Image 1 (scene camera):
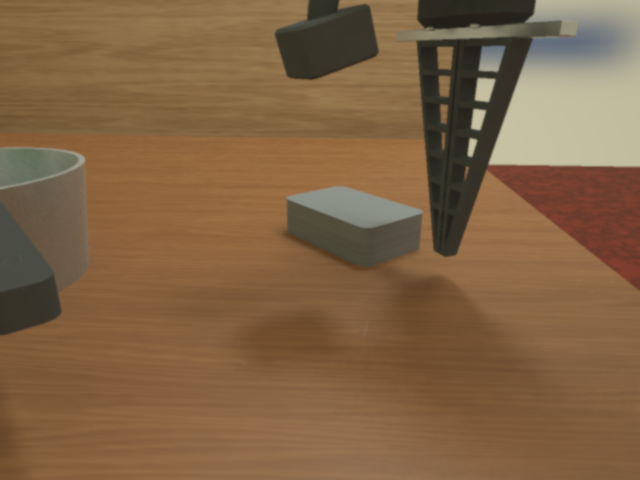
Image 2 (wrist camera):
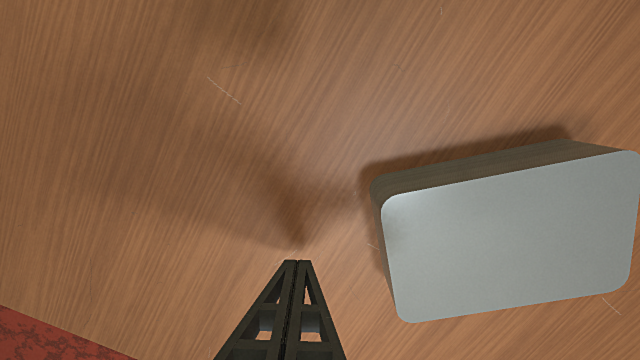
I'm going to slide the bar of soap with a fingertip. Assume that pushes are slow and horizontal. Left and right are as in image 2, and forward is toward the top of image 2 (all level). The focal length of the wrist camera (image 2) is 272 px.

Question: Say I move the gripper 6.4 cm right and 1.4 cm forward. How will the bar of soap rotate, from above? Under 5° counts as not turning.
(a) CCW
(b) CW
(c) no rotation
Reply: c

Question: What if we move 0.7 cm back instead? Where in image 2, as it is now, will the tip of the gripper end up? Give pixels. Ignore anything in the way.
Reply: (297, 281)

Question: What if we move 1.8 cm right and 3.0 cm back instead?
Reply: (336, 323)
